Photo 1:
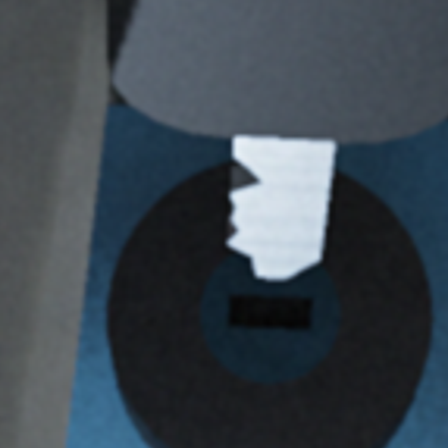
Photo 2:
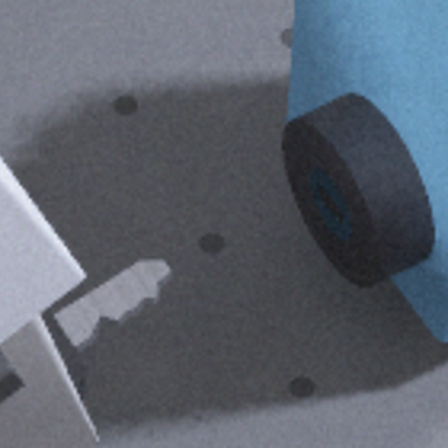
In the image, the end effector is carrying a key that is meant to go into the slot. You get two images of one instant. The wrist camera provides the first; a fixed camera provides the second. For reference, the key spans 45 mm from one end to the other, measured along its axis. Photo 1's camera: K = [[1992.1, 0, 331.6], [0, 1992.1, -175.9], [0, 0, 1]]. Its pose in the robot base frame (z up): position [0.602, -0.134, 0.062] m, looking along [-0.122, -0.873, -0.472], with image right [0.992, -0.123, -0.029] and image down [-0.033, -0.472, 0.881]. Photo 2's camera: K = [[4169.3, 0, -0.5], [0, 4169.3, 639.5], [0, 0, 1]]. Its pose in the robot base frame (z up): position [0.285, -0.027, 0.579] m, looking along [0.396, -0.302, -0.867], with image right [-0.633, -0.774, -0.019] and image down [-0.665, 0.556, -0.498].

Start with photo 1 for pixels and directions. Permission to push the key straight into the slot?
No. Swing the key's rear end 14° toward the bottom of the picture, pivoting on its tip. Move the key 4.1 mm toward the top of the picture. Then push it straight in.

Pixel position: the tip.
(271, 263)

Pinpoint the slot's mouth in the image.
(270, 312)

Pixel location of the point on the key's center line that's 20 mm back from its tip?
(285, 120)

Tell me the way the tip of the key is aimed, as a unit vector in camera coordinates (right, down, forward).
[-0.07, 0.67, 0.74]

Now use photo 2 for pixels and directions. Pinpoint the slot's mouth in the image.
(330, 204)

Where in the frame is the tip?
(169, 269)

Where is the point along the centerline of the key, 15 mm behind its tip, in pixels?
(91, 318)

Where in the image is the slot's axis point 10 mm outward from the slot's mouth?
(279, 228)

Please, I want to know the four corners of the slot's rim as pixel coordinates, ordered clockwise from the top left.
(318, 181), (343, 215), (342, 226), (317, 192)

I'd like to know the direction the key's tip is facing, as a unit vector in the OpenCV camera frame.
[0.85, -0.53, 0.00]

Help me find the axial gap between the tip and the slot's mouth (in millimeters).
31.3

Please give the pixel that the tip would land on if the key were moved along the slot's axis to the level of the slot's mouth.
(332, 190)

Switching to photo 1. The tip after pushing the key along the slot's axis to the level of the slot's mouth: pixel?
(265, 356)

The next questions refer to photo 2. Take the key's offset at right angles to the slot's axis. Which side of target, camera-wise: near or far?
Near.
